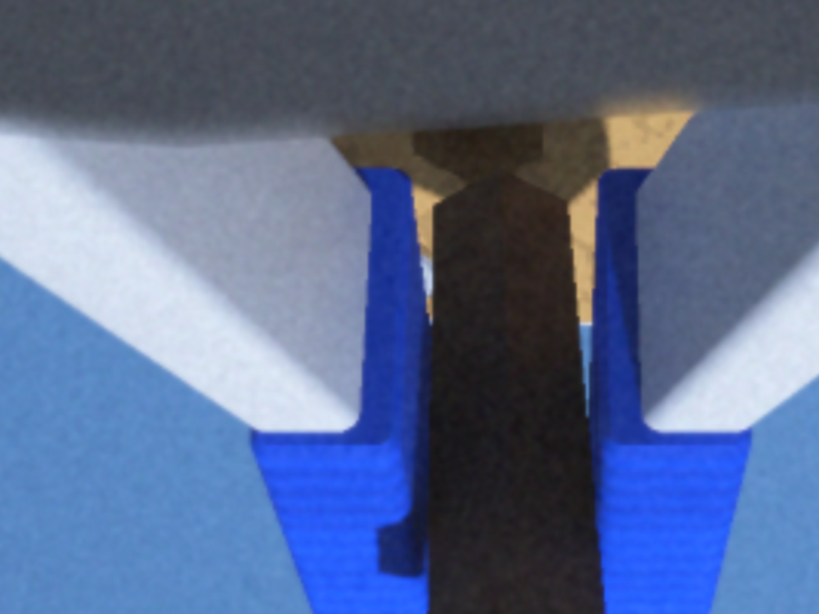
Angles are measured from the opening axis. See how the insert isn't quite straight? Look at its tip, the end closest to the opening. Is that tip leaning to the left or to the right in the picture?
Left
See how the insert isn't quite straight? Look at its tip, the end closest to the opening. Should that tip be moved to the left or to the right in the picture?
Right
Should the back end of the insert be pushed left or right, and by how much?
Left, 3°
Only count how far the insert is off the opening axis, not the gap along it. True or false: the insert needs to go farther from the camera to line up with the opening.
False
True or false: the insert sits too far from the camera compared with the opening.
True
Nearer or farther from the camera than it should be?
farther
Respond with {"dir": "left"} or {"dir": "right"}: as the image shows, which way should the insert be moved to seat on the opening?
{"dir": "left"}
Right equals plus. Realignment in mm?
-2 mm
